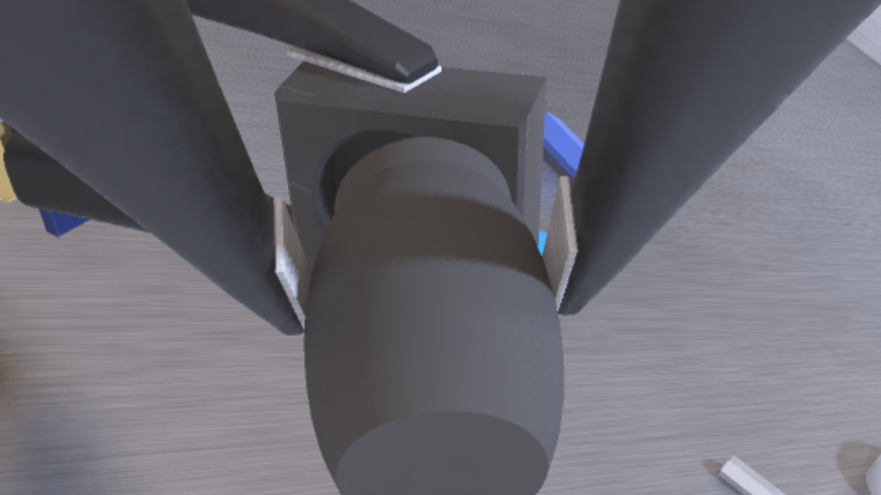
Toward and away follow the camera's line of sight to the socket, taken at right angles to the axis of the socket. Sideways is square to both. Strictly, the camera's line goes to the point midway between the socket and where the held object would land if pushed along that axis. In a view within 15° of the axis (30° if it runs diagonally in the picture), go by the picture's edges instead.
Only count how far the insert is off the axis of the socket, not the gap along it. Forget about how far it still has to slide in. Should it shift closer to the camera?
No
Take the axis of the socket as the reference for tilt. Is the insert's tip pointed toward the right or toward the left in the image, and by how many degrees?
Toward the left, 21°
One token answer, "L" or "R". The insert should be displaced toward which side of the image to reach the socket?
L
